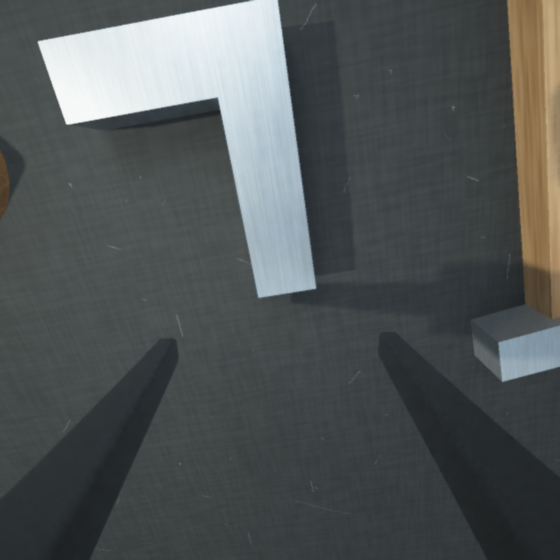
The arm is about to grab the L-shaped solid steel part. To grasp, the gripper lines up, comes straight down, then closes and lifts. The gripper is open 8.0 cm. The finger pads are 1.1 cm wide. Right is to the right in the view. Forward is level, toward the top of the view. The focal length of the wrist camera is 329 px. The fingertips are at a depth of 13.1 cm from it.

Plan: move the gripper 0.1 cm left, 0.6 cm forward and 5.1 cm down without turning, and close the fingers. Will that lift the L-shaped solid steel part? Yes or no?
No

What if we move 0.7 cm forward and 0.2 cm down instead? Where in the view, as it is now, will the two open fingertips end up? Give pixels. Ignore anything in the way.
(177, 330) and (378, 324)

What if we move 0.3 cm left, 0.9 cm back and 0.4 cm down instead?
(175, 363) and (366, 357)

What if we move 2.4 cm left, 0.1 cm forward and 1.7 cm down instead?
(133, 325) and (313, 320)

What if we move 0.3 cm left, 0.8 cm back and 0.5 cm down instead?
(175, 357) and (365, 352)

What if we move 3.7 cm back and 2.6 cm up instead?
(169, 476) and (390, 468)

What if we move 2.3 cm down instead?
(191, 321) and (363, 316)

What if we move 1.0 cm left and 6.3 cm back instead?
(170, 467) and (343, 460)
